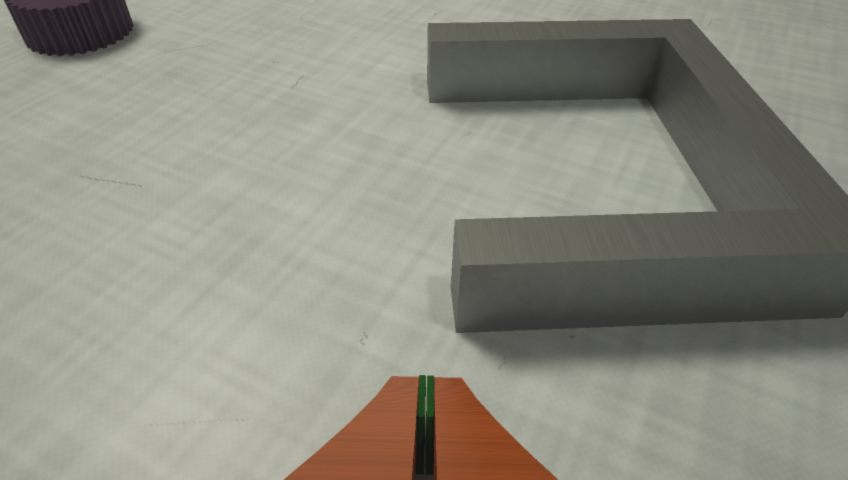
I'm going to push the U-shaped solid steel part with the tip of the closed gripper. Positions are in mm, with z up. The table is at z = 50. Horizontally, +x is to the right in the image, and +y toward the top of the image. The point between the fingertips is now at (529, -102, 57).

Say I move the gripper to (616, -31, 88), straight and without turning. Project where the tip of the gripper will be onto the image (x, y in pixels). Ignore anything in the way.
(717, 136)

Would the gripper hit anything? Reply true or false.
true
